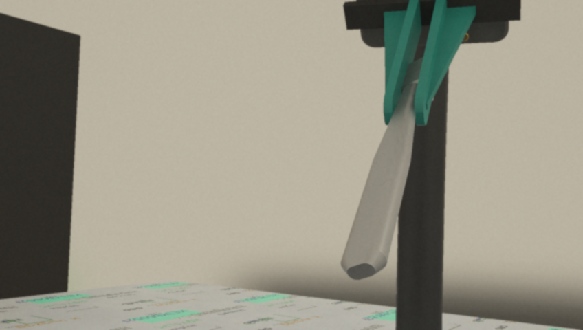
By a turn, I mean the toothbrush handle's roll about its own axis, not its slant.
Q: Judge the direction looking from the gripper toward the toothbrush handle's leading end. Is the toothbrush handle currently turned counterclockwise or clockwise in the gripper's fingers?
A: Clockwise
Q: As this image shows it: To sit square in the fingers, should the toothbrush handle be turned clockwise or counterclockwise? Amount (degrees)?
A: Clockwise, 24 degrees
